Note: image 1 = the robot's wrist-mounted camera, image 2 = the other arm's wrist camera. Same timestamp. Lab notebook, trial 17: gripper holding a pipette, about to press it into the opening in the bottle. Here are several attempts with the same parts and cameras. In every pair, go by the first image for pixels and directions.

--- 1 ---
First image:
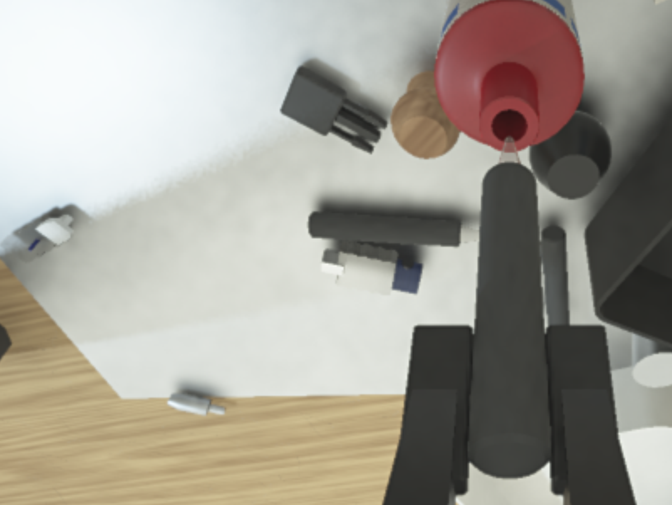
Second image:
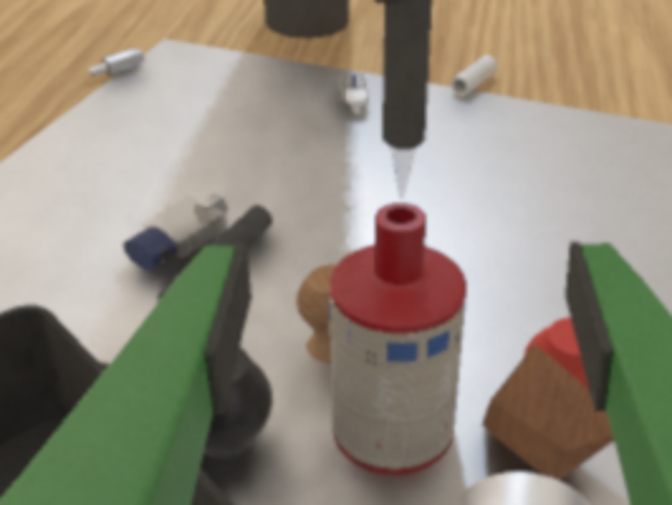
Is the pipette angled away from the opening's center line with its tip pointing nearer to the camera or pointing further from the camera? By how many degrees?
0°

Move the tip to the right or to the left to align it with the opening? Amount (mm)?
0 mm

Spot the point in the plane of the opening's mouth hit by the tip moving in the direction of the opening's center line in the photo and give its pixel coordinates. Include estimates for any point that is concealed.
(509, 126)

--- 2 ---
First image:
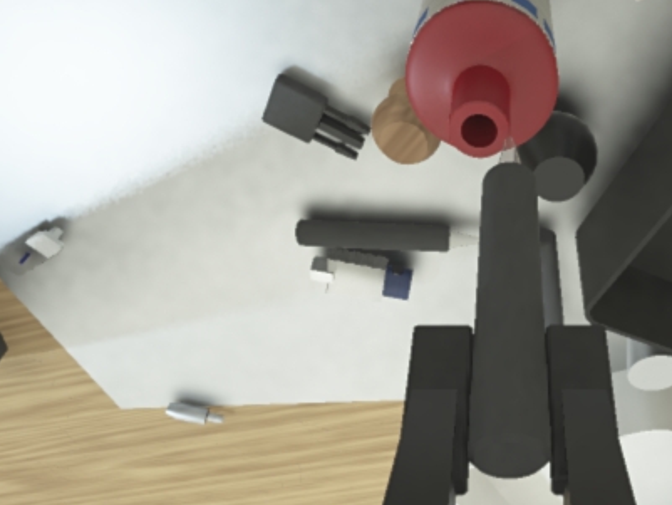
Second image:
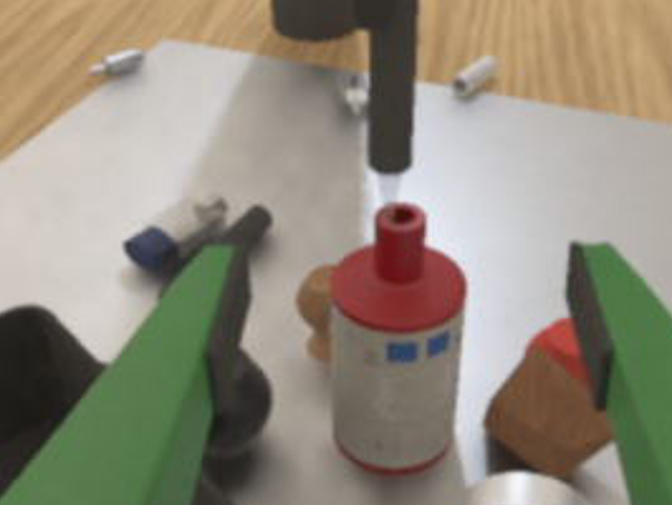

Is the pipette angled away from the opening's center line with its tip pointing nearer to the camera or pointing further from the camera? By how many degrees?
0°

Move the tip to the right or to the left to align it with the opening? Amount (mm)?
8 mm left

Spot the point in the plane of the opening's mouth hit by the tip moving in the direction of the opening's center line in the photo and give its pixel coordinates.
(509, 135)

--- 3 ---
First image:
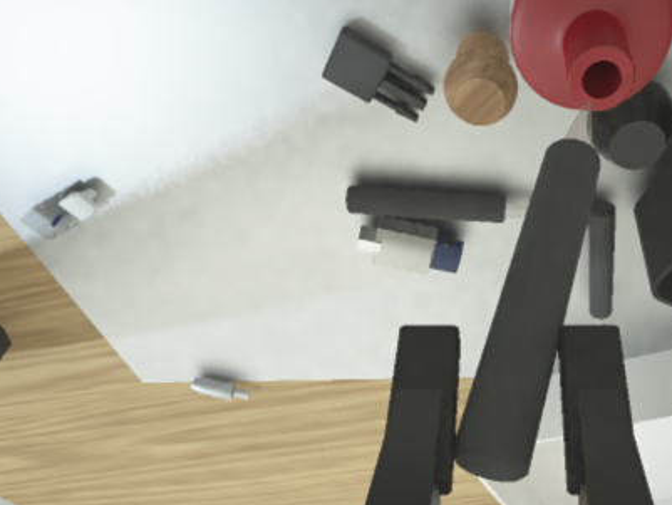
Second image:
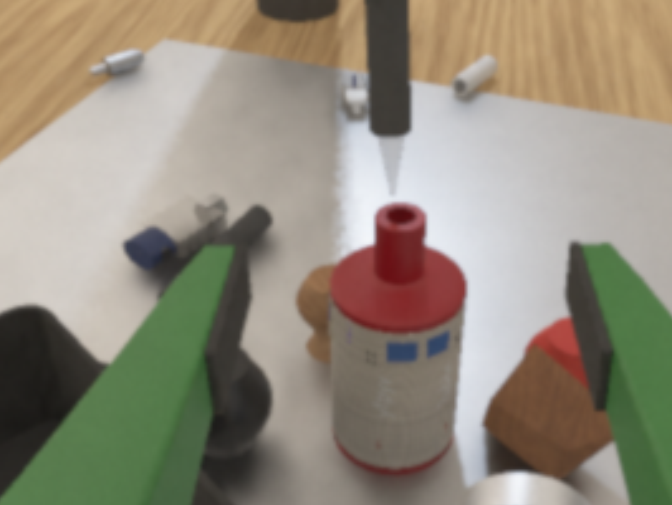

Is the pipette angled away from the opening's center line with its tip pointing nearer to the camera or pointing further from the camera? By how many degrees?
4° nearer

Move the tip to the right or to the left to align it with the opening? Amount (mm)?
4 mm right

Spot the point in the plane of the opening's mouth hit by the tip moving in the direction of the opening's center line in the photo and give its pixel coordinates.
(586, 95)

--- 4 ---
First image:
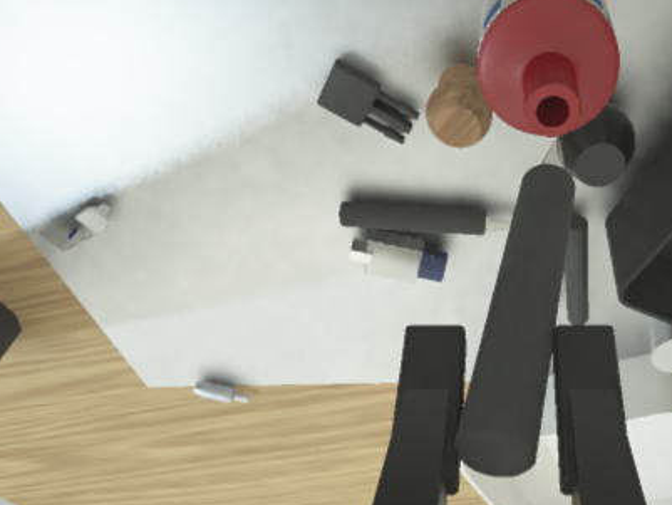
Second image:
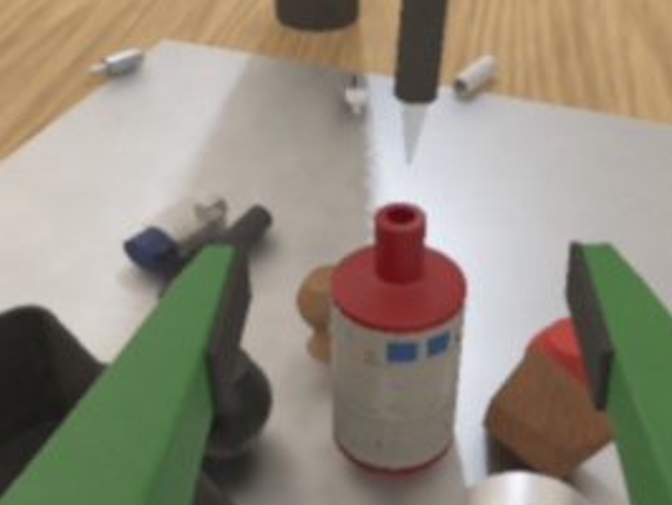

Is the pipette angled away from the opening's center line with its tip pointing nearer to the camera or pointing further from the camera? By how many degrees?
2° further

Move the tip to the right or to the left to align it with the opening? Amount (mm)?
0 mm

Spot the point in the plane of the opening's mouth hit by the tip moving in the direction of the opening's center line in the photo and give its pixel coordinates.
(553, 105)

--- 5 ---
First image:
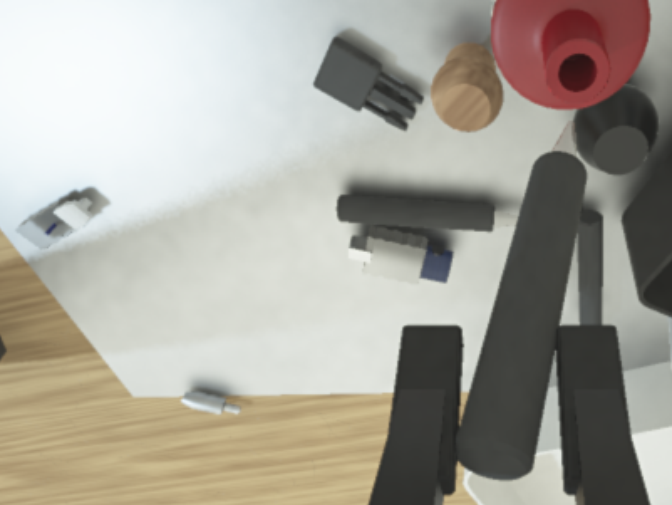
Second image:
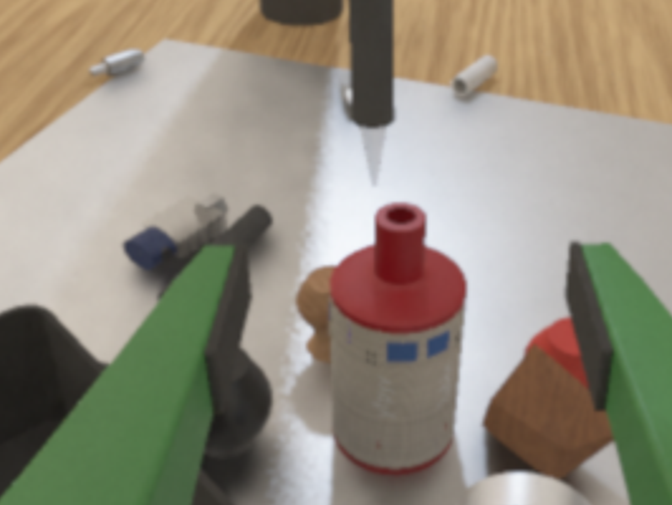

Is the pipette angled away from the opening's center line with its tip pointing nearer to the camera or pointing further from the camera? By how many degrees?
3° nearer

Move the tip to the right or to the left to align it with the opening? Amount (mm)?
4 mm right

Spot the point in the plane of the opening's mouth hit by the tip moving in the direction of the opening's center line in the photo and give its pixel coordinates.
(569, 109)
